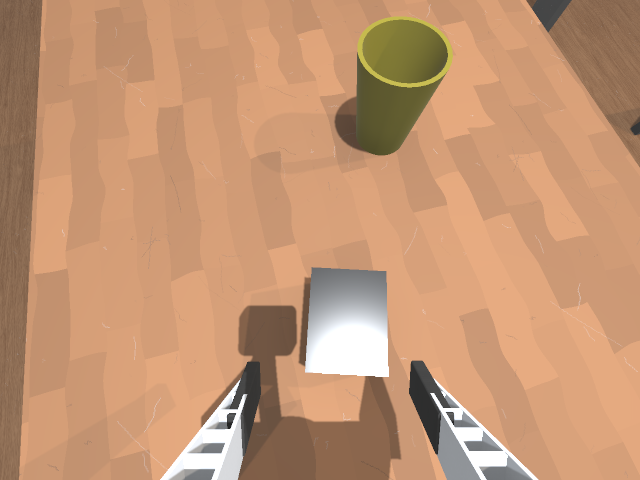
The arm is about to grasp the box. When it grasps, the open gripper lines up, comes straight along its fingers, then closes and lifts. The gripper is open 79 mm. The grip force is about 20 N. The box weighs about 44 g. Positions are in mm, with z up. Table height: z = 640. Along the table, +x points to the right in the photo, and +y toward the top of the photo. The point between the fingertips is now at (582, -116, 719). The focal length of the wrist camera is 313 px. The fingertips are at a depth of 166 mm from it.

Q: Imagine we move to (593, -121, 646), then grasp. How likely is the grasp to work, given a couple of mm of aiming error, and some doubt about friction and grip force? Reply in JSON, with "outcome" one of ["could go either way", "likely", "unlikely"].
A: {"outcome": "could go either way"}

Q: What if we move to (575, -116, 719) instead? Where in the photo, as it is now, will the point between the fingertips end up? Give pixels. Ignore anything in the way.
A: (321, 377)

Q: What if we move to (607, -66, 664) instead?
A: (362, 299)

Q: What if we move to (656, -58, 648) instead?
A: (420, 292)

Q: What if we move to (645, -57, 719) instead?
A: (439, 269)
